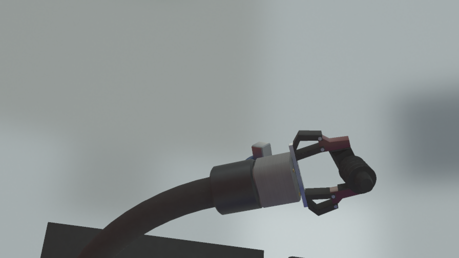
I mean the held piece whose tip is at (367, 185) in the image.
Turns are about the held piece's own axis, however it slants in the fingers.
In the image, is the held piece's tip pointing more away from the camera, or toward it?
toward
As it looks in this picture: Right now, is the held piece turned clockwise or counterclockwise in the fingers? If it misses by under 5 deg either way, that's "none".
counterclockwise
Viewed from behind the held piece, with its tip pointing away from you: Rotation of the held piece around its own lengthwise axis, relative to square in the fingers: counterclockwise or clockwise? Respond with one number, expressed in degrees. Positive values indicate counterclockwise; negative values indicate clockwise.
-15
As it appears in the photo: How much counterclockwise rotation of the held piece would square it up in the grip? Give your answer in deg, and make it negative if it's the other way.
-15
